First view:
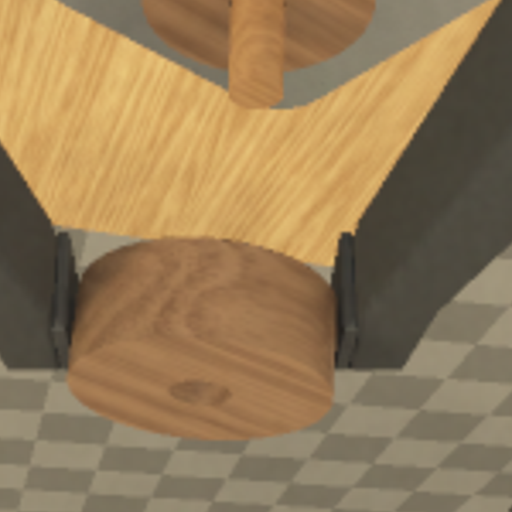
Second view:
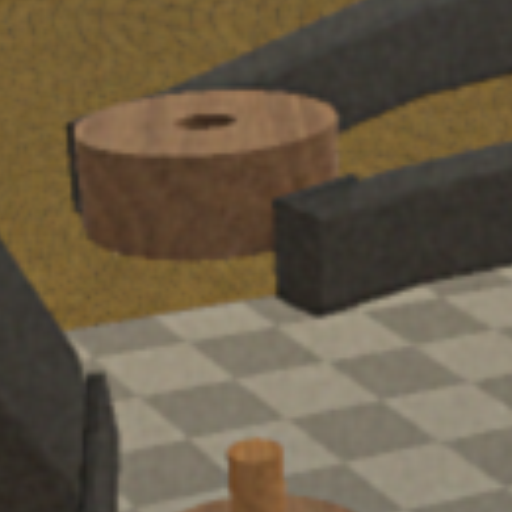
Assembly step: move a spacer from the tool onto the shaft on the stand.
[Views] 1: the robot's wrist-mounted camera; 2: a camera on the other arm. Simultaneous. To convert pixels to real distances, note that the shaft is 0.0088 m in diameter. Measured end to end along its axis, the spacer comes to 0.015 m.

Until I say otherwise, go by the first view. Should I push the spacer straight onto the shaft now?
Not yet. Swing the spacer's tail end 2.2° to the right, pivoting on its leading end. Shift the spacer 6.3 mm to the right and 0.7 mm nearer to the camera. Then slide it straight on.
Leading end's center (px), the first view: x=207, y=299
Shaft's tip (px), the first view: x=255, y=93
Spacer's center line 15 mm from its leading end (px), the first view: x=200, y=392
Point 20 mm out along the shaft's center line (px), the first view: x=253, y=203
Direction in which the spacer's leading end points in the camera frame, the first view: [0.08, -0.91, 0.41]
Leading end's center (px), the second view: x=212, y=221
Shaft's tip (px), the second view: x=255, y=450
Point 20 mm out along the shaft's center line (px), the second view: x=248, y=331
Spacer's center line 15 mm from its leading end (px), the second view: x=205, y=122
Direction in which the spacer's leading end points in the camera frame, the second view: [0.05, 0.90, 0.43]
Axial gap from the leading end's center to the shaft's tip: 36.1 mm
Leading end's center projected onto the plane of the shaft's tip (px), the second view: x=225, y=439
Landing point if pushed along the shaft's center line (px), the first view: x=216, y=95
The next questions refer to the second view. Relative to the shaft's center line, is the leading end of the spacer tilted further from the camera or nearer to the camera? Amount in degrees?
Nearer, 2.2°
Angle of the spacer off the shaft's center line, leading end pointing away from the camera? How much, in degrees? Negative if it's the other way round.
-2.2
